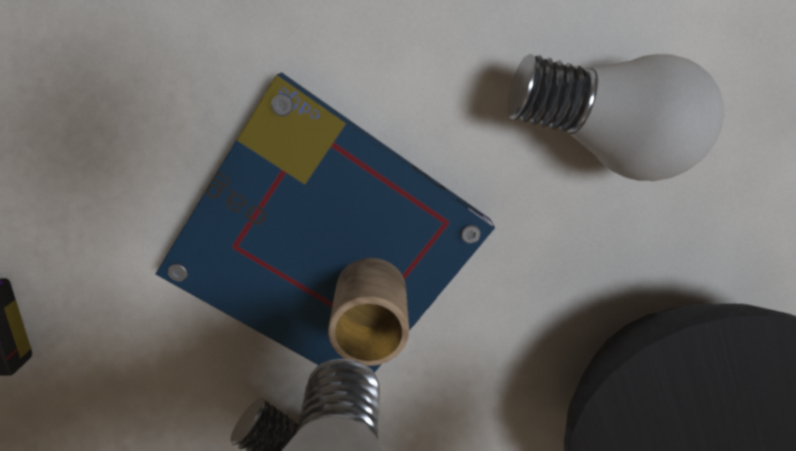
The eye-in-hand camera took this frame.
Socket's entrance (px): x=368, y=333
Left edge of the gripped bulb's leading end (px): x=309, y=382
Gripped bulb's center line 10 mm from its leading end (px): x=339, y=419
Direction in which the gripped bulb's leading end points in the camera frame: [-0.01, -0.47, 0.88]
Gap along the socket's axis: 20.8 mm
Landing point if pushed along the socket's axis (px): x=349, y=334
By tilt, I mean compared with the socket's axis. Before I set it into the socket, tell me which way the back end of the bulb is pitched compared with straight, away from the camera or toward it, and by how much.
Away from the camera by 7°
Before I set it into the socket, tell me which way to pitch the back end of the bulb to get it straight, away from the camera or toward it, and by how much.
Toward the camera by 7°
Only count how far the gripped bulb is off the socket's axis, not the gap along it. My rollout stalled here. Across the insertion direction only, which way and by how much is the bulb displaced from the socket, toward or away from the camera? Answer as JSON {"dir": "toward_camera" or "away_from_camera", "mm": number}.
{"dir": "away_from_camera", "mm": 0.8}
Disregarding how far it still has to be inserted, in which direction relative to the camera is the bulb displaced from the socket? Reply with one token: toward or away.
away
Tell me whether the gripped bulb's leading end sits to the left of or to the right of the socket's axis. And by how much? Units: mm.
5.1 mm left
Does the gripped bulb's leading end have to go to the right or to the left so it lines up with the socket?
Right
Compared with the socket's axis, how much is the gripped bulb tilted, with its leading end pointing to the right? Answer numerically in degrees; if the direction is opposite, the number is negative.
0
